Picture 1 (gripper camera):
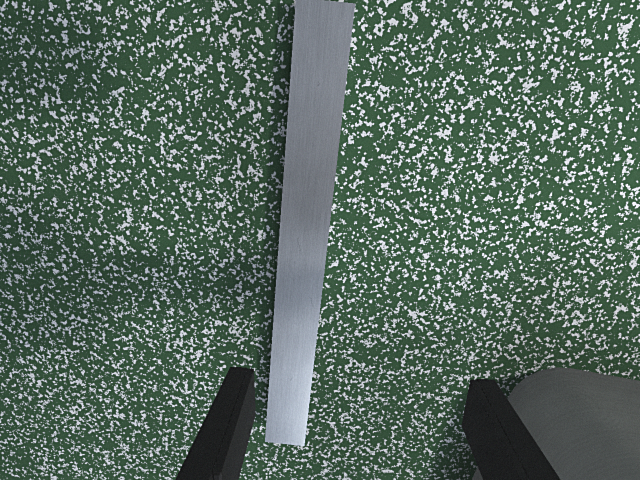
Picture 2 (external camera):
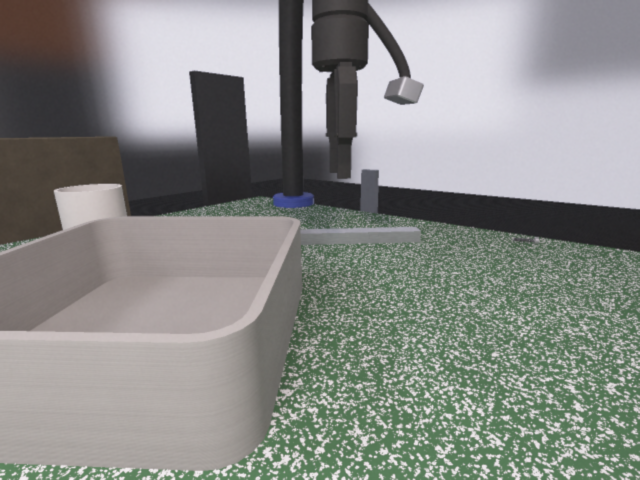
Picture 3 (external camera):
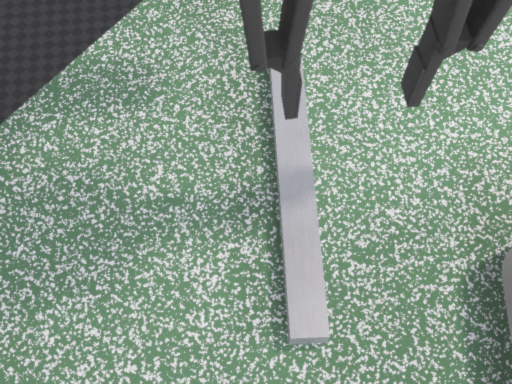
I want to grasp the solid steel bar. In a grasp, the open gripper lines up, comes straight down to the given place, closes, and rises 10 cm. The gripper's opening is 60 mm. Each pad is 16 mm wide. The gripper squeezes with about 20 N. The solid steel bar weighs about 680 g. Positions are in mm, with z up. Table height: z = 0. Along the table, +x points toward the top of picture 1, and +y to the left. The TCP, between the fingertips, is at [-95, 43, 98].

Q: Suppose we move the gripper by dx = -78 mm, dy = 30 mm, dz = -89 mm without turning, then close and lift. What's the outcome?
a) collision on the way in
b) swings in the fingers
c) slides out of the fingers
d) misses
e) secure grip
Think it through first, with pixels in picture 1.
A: Open fingertips: [242, 392] and [345, 397]
Their height above the table: 9 mm
Way in: clear.
The fingers overlap it by 8 mm from their tips.
Width at the pads: 23 mm
Once gripped, the pads press on it head-on.
Weight: about 680 g
Center of mass: [302, 260], 84 mm horizontally from the middle of where it's gripped
That's more twist than the pads can resist.
Answer: b

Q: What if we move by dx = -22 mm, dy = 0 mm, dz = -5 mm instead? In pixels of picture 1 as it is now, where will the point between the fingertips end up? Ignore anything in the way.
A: [356, 441]

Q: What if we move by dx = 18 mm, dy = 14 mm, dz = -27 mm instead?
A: [315, 296]

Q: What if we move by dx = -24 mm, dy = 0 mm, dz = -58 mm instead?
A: [349, 347]

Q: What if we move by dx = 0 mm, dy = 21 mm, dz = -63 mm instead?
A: [303, 294]
